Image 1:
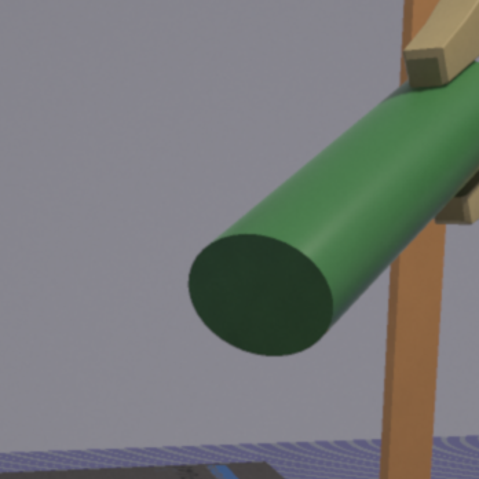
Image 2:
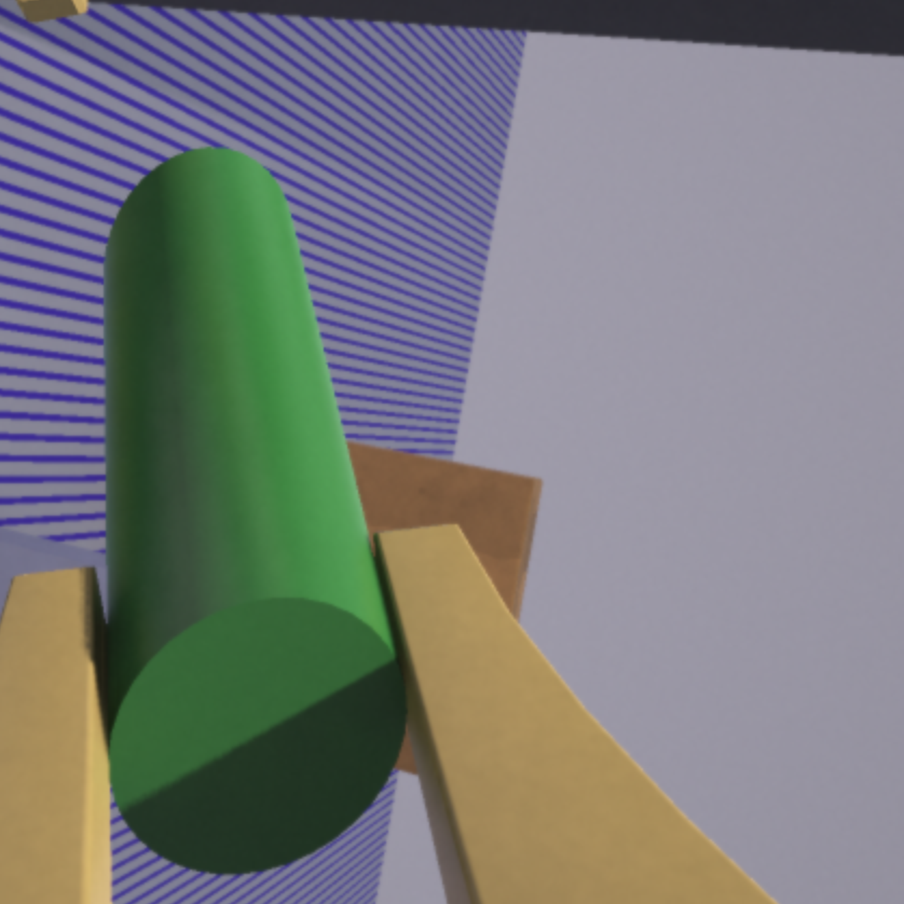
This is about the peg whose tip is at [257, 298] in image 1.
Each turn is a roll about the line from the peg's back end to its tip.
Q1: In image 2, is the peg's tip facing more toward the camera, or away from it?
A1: Away

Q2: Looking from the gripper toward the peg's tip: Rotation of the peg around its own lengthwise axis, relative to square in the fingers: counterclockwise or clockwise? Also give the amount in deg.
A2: 17.3° clockwise
